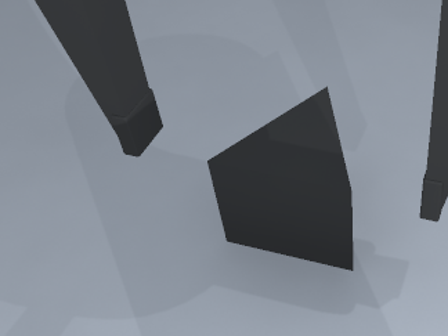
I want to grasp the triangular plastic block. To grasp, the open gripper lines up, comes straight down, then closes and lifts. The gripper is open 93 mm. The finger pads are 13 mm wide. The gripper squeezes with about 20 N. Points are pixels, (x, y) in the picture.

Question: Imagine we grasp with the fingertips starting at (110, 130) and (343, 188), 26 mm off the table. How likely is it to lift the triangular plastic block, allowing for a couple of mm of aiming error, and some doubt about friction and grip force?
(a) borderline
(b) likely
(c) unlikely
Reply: c
